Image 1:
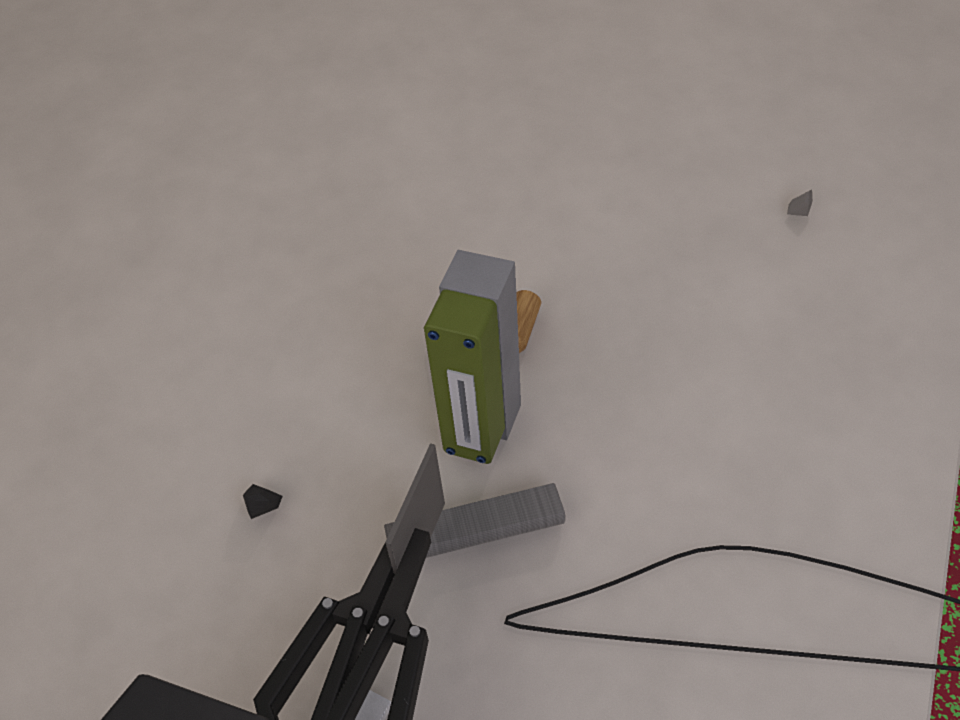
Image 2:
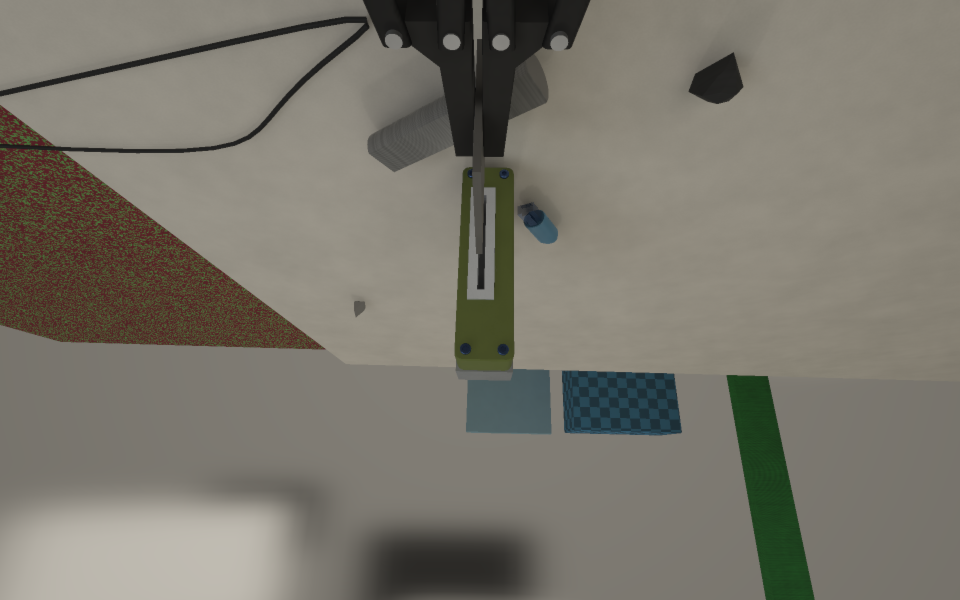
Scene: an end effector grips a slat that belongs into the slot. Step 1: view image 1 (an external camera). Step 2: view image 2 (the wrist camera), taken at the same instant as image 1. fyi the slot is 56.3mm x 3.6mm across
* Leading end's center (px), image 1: (438, 474)
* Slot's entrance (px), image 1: (464, 412)
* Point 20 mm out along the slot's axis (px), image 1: (451, 443)
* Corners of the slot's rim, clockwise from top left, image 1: (457, 379), (463, 381), (471, 443), (464, 441)
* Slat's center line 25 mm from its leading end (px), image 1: (419, 516)
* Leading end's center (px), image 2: (480, 198)
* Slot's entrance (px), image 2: (481, 240)
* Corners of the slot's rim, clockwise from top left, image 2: (479, 194), (486, 195), (484, 289), (477, 289)
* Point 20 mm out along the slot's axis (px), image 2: (481, 220)
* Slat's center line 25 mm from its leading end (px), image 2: (480, 162)
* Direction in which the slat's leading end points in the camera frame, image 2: [0.01, 0.35, 0.94]
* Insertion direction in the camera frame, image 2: [0.01, 0.35, 0.94]
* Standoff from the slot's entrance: 39.4 mm
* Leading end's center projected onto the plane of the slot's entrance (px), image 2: (481, 240)
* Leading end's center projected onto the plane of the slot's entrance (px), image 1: (464, 413)

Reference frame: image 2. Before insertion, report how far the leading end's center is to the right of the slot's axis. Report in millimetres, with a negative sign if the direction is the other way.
-0.1

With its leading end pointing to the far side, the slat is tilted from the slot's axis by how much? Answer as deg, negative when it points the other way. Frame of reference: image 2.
0

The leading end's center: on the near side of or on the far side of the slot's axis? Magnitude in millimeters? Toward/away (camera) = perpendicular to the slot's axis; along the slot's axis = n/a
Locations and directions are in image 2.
Far side, 0.1 mm

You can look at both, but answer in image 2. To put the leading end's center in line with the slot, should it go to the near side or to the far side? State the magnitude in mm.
Near side, 0.1 mm

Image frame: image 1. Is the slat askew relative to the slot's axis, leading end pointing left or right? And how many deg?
0 degrees

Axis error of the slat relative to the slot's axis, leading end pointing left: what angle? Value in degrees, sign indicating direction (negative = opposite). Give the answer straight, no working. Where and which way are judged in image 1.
0
